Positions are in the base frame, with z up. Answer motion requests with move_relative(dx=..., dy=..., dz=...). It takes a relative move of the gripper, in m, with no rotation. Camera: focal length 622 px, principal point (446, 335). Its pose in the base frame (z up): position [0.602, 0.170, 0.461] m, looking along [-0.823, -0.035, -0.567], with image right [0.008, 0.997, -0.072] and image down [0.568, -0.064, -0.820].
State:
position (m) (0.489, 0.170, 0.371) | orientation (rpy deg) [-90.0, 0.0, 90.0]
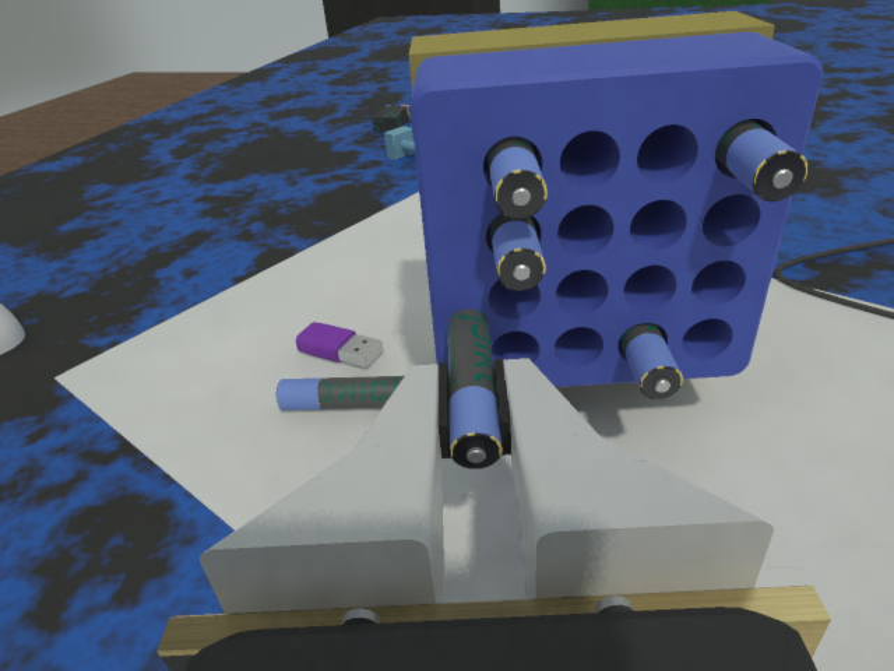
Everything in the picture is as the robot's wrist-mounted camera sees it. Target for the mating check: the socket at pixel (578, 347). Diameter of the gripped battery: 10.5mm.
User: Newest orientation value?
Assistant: [-90.0, 0.0, 90.0]

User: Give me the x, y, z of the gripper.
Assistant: (0.489, 0.170, 0.371)

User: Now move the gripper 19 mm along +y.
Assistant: move_relative(dx=0.000, dy=0.019, dz=0.000)
